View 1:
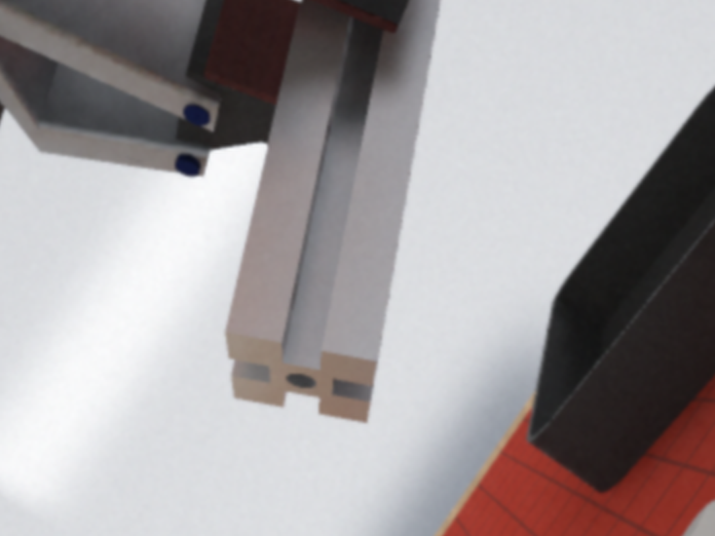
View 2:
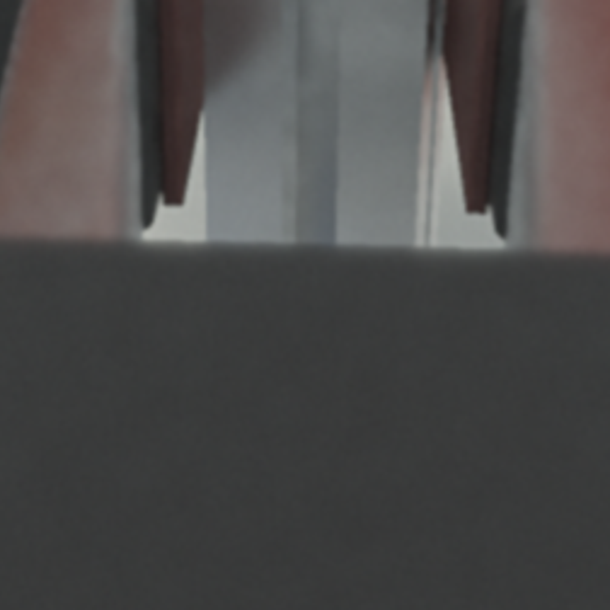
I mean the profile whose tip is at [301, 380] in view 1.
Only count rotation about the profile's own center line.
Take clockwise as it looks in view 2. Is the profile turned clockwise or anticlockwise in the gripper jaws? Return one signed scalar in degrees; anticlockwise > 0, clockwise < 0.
-12
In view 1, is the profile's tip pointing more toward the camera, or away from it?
toward
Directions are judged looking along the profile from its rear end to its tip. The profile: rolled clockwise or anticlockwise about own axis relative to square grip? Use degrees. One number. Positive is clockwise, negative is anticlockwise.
12
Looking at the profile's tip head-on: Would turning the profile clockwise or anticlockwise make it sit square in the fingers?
clockwise
